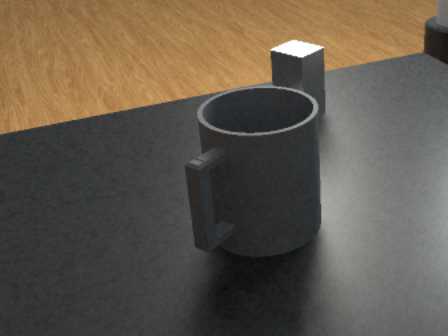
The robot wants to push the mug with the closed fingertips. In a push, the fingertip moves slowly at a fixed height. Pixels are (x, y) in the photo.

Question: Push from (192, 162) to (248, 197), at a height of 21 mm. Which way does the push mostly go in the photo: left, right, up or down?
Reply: right

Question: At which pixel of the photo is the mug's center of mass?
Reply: (258, 180)

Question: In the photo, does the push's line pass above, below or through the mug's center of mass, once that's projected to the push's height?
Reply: Through it

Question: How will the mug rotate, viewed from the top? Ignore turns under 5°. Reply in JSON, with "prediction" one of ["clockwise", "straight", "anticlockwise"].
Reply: {"prediction": "straight"}
